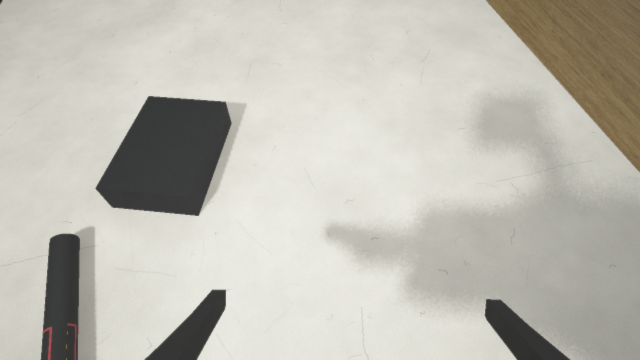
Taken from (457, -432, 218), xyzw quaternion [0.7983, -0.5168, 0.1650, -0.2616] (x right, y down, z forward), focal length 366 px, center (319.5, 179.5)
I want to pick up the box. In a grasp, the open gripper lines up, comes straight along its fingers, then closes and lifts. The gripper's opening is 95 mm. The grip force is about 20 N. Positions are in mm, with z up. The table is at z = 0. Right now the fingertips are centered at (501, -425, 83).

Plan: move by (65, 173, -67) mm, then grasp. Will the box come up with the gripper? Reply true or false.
true
